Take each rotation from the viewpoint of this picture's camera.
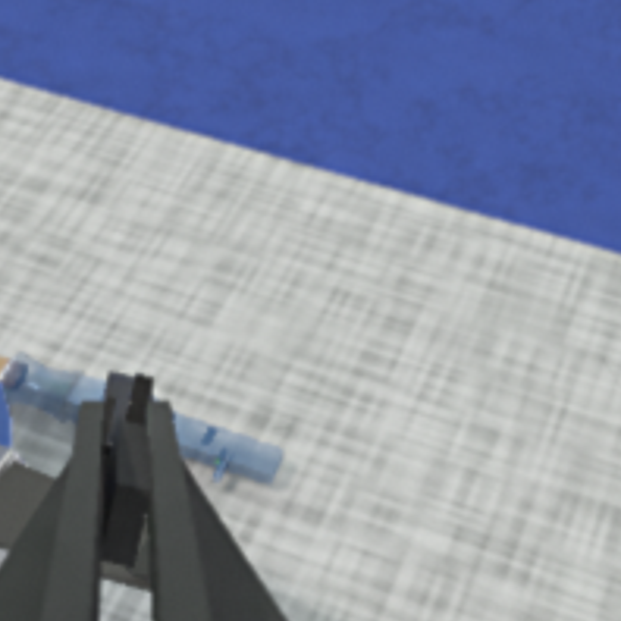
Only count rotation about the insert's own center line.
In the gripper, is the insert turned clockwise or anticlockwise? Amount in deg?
clockwise, 12.4°

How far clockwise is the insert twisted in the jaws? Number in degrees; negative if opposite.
12.4
